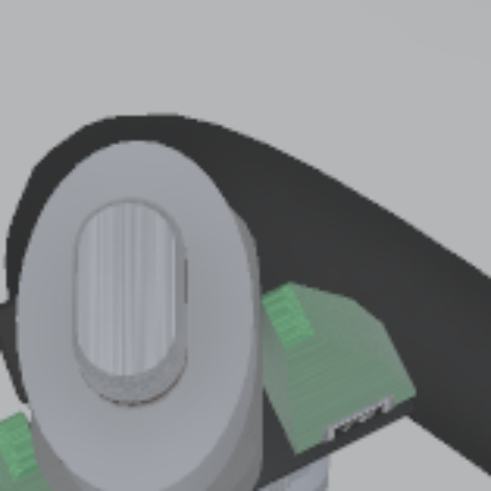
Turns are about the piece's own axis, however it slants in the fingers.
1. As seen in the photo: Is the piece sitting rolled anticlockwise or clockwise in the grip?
clockwise
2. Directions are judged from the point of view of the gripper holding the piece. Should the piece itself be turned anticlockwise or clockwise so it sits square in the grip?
clockwise
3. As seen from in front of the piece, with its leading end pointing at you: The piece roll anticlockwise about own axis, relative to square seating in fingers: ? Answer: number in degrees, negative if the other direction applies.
-24.6
